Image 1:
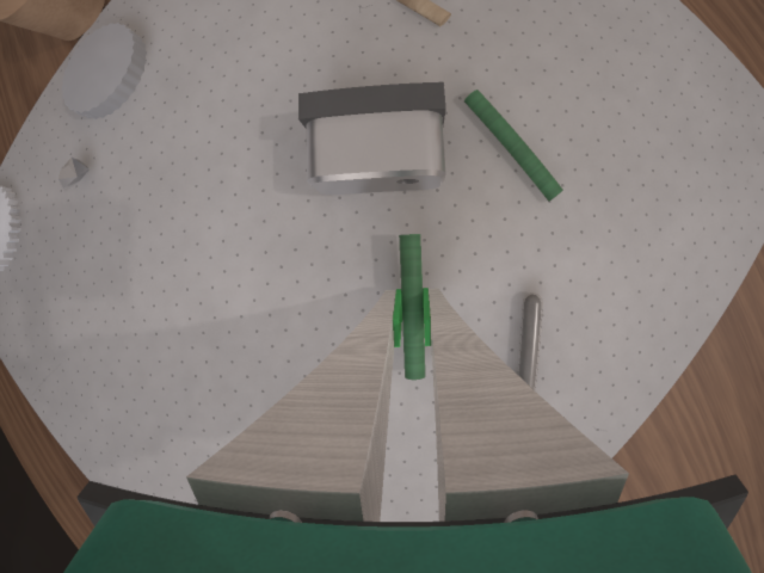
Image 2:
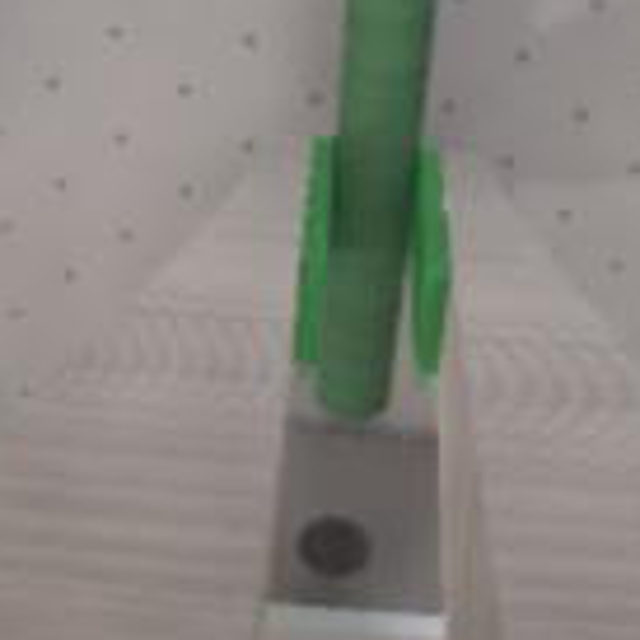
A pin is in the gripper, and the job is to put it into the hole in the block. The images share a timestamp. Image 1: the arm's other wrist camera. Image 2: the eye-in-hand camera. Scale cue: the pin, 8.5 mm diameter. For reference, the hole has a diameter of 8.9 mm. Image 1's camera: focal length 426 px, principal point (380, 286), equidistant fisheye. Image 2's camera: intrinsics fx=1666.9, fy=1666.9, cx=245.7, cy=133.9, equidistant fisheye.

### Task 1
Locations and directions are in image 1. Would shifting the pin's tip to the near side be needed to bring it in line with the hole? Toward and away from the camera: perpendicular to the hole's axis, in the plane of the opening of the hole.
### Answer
yes

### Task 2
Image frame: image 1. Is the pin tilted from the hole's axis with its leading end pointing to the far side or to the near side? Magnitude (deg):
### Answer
3° to the near side

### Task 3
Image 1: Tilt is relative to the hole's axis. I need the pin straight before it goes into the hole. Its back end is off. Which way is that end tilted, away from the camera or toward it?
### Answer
Away from the camera.

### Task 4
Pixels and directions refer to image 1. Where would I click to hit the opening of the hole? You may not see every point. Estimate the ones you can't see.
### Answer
(407, 181)

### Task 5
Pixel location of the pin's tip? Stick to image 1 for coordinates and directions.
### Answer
(409, 234)

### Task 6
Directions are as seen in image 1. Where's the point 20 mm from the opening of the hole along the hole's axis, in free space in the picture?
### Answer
(410, 233)

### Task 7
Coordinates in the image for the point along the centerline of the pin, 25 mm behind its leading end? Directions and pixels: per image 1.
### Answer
(412, 298)

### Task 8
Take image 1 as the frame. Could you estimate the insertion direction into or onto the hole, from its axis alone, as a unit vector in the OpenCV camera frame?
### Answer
[-0.04, -1.00, -0.02]

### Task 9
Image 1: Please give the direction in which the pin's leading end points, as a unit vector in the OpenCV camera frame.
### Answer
[-0.05, -1.00, -0.08]

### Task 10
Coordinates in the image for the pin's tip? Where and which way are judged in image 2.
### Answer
(352, 394)

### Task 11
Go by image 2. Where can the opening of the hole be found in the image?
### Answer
(334, 546)

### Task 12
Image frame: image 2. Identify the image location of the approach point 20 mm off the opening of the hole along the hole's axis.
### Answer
(347, 433)

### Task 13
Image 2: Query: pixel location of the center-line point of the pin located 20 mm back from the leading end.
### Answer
(366, 255)

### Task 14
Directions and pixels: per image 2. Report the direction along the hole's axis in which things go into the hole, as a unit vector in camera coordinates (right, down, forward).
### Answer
[-0.03, 0.78, 0.62]

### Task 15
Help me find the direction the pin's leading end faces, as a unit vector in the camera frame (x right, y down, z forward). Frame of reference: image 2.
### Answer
[-0.03, 0.82, 0.58]

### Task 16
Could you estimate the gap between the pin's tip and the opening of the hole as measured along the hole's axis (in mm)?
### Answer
19.9

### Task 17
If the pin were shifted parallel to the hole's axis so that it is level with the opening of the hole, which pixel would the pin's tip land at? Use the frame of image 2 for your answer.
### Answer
(339, 507)

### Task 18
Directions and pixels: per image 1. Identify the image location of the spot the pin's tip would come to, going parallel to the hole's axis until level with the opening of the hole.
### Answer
(407, 184)
